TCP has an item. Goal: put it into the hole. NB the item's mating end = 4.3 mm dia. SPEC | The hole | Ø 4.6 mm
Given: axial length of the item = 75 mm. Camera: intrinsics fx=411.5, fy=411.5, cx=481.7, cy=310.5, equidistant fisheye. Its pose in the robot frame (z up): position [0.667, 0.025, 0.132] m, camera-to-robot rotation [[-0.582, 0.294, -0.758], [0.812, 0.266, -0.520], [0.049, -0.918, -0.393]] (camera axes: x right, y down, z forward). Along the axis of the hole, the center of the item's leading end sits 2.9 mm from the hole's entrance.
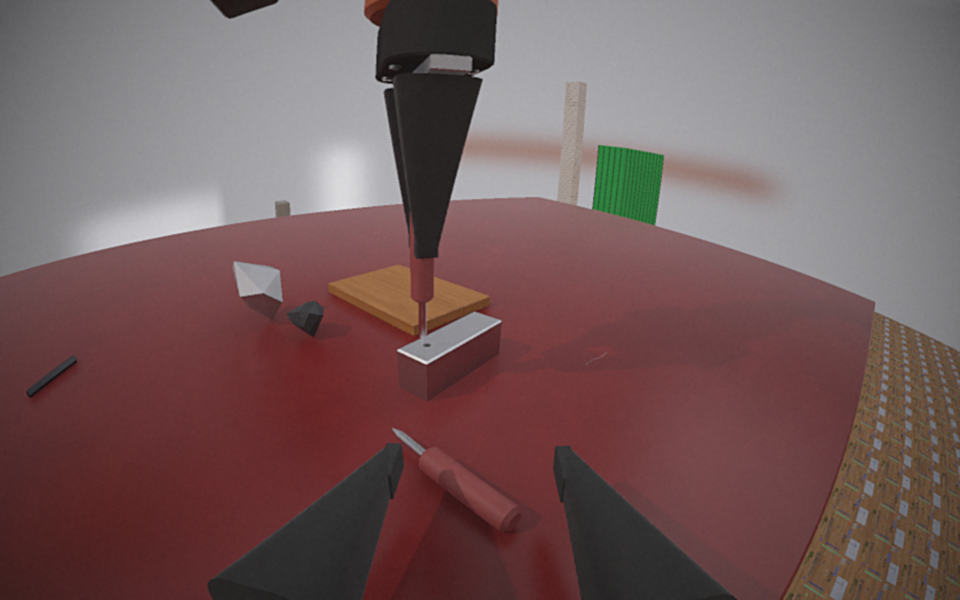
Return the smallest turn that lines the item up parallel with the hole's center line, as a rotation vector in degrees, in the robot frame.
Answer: [0, 0, 0]
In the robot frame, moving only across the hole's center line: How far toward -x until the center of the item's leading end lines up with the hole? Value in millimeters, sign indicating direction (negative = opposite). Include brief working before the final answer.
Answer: Move to the right ≈ 2.1 mm, along [-0.68, 0.73, 0.00]
Move further from the camera ≈ 2.6 mm, along [-0.73, -0.68, 0.00]
x: 2.1 × -0.68 + 2.6 × -0.73 = -3.3 mm
=> 3.3
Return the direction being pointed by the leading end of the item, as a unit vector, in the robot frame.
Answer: [0.00, 0.00, -1.00]
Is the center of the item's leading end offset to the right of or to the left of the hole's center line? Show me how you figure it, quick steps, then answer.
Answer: Leading end at [422, 342], hole at [426, 345]
Gap along the axis ≈ 2.9 mm
Pushed straight in, it lands at [422, 347]
Its miss has a component of 3.9 px to the left
Scale that way ≈ 1.81 px/mm
Offset = 3.9 / 1.81 = 2.2 mm
=> Left
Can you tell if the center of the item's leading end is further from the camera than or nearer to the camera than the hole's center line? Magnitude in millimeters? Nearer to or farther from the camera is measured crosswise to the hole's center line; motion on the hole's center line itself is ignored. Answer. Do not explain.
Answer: 2.6 mm nearer
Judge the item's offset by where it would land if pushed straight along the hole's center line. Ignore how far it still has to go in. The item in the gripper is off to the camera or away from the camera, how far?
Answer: To the camera, 2.6 mm.
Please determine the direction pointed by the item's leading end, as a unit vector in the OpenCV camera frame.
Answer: [-0.05, 0.92, 0.40]
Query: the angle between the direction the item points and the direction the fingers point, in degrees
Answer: 0
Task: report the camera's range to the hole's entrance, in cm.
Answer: 22.8 cm
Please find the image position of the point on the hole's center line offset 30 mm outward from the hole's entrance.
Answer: [426, 294]
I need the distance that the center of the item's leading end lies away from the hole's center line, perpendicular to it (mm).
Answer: 3.3
